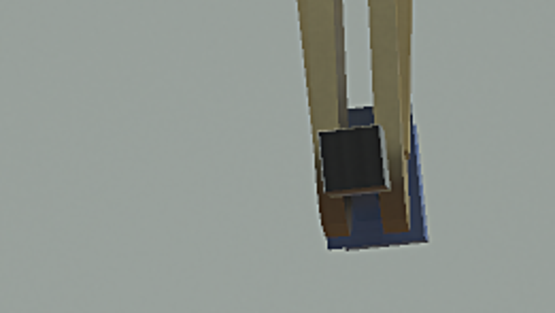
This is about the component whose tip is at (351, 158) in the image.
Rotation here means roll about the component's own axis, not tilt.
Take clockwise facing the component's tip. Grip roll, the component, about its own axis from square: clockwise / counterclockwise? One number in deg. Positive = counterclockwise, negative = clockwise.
2
